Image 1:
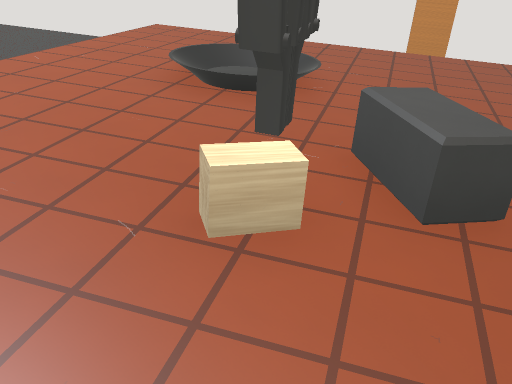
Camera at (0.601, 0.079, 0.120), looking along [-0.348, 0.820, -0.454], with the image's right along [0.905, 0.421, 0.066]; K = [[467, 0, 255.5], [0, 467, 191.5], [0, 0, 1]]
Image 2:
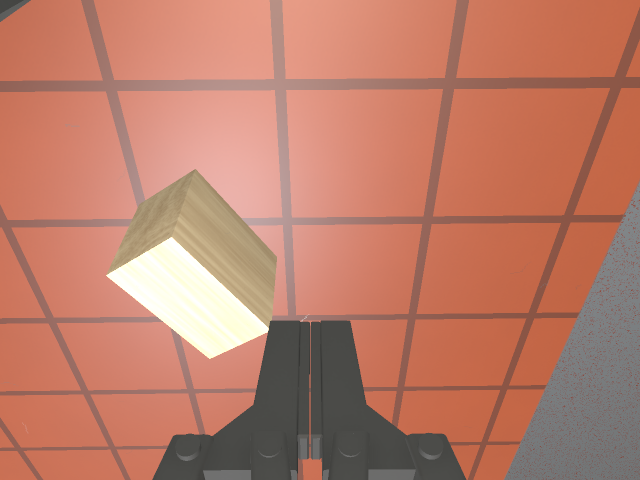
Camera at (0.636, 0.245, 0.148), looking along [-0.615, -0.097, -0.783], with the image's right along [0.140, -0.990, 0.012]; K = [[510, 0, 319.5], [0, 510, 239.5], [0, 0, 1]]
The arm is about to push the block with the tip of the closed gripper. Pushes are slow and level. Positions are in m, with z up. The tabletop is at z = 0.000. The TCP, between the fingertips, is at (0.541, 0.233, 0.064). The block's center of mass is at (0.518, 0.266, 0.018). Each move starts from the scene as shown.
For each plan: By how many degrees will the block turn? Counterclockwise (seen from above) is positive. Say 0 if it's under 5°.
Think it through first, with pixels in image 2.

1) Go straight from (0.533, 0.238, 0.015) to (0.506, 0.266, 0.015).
Center of mass: (202, 265)
Path: (292, 232) to (206, 284)
Looking along the push, its line passes 0.010 m left of the center of mass.
Pushing on the left turns it clockwise.
Answer: -42

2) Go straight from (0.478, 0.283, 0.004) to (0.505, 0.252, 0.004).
Center of mass: (202, 265)
Path: (168, 312) to (248, 271)
Looking along the push, its line passes 0.020 m right of the center of mass.
Pushing on the right turns it counterclockwise.
Answer: 45

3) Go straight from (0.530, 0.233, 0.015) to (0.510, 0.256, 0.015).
Center of mass: (202, 265)
Path: (305, 240) to (233, 278)
Looking along the push, its line passes 0.013 m left of the center of mass.
Pushing on the left turns it clockwise.
Answer: -45
